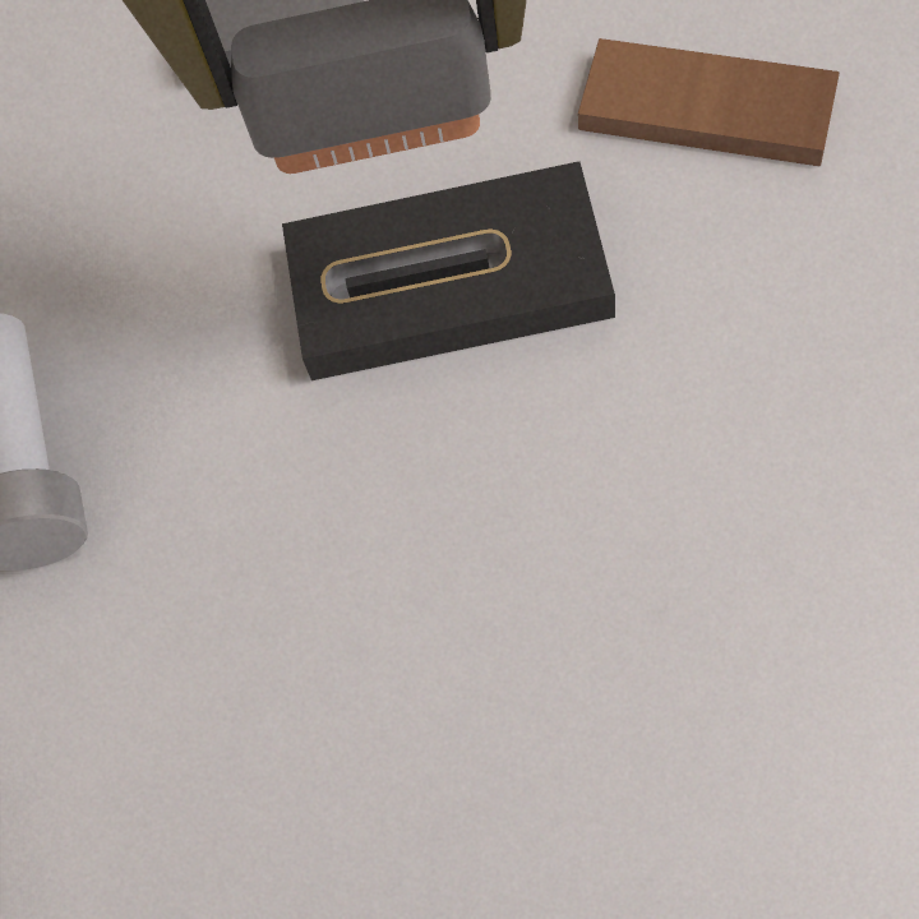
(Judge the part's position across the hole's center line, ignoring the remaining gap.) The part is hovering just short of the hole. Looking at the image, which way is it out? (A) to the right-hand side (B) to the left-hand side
B
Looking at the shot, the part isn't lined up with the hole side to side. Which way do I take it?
Right
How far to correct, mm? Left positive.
-1.1 mm
